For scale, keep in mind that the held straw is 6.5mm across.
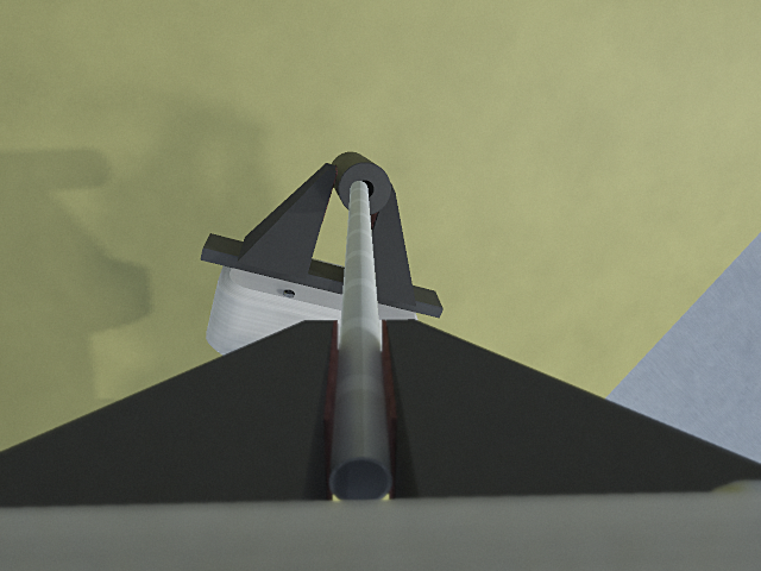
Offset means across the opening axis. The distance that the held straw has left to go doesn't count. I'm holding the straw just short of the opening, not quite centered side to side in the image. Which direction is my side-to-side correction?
Rightward.
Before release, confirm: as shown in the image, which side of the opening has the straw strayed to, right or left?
Left
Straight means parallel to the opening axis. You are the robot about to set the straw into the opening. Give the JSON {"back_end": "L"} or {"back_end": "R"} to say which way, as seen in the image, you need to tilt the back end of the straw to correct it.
{"back_end": "R"}
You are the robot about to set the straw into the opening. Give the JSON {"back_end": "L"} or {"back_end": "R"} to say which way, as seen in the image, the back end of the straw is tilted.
{"back_end": "L"}
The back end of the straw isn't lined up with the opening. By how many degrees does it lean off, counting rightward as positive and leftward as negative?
-7.1°
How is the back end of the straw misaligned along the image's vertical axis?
Tilted down
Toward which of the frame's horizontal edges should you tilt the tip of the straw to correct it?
Toward the bottom edge
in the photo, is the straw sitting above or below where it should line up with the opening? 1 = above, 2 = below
1
